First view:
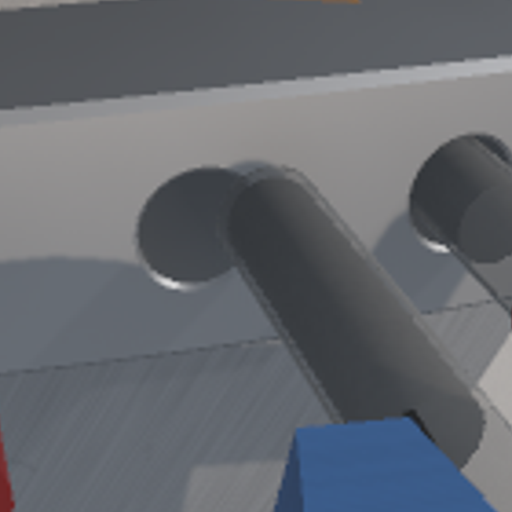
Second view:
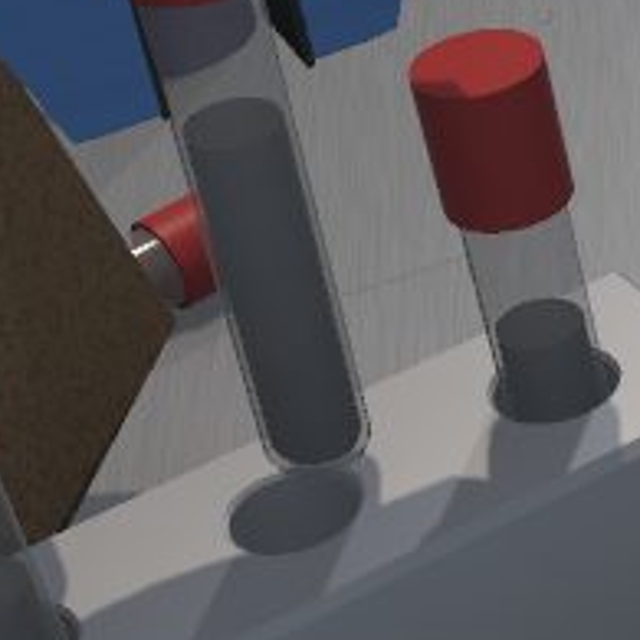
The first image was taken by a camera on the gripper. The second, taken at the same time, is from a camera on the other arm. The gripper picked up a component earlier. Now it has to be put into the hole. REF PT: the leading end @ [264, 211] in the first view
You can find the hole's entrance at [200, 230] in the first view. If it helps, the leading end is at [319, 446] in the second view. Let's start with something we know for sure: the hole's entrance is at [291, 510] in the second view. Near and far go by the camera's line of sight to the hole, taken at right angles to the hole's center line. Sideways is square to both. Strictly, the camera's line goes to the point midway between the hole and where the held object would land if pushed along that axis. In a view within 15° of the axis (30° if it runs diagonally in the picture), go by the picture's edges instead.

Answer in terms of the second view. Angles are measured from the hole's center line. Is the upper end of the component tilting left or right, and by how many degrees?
Right, 2 degrees
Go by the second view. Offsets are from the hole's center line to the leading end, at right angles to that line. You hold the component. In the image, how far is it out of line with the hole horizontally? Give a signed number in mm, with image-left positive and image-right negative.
-4 mm
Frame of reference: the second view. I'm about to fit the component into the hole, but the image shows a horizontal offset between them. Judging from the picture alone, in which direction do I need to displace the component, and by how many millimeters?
Left, 4 mm.
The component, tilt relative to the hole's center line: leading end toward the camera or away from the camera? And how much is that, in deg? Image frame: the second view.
1° away
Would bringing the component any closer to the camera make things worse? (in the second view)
No
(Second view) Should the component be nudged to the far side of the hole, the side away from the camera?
No
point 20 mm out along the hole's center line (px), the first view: [270, 349]
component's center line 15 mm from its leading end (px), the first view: [330, 301]
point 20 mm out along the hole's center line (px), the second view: [229, 324]
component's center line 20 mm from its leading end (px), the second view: [269, 258]
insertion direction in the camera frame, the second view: [0.12, 0.73, 0.67]
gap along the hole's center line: 0.003 m
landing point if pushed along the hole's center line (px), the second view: [328, 472]
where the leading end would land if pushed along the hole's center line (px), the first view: [253, 196]
